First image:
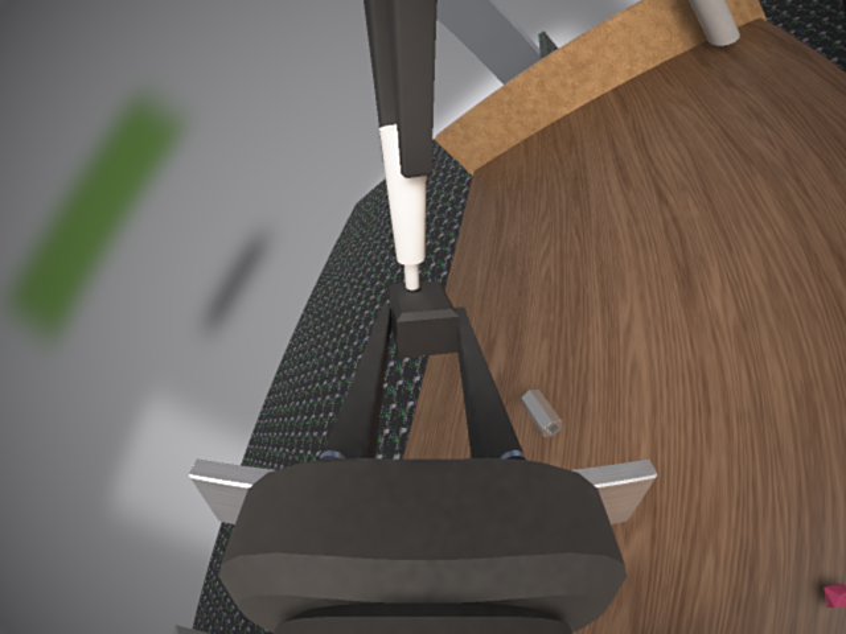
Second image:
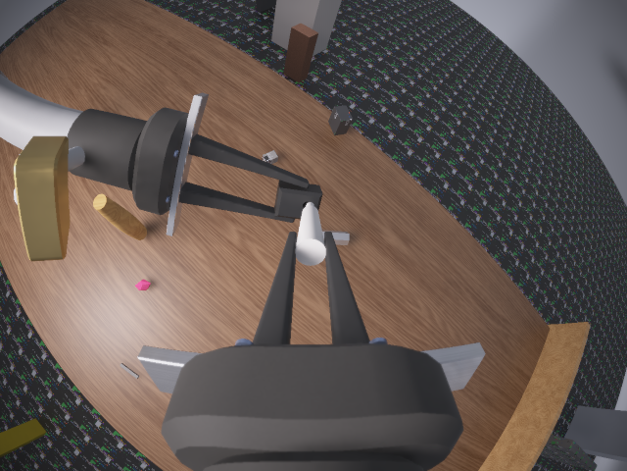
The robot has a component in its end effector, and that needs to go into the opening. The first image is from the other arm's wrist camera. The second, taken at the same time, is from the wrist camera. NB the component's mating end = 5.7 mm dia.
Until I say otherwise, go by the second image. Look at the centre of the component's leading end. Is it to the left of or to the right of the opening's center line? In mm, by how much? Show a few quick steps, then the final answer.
Leading end at (310, 205), opening at (306, 205)
Gap along the axis ≈ 0.5 mm
Pushed straight in, it lands at (310, 205)
Its miss has a component of 3.2 px right
Scale that way ≈ 1.37 px/mm
Offset = 3.2 / 1.37 = 2.3 mm
Answer: Right, 2.3 mm
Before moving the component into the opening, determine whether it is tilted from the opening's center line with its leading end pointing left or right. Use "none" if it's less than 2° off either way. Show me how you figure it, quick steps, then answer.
Leading end at (310, 205)
50 mm back along its center line: (310, 238)
If it were straight, that would be at (320, 244)
The difference has a component of 8.2 px left
At about 1.74 px/mm, that's 8.2 / 1.74 = 4.7 mm
Its rear end leans asin(4.7 / 50) = 5° that way, so its leading end points right
Answer: Right
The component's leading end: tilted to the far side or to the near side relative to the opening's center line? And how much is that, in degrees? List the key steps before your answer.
Leading end at (310, 205)
50 mm back along its center line: (310, 238)
If it were straight, that would be at (320, 244)
The difference has a component of 7.9 px to the near side
At about 1.42 px/mm, that's 7.9 / 1.42 = 5.6 mm
Its rear end leans asin(5.6 / 50) = 6° that way, so its leading end points to the far side
Answer: Far side, 6°
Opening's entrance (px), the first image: (414, 289)
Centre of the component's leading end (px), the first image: (412, 286)
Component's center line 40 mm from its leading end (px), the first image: (407, 195)
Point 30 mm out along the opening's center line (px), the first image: (413, 219)
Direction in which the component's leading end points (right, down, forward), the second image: [-0.01, -0.47, 0.88]
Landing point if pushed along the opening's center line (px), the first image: (412, 287)
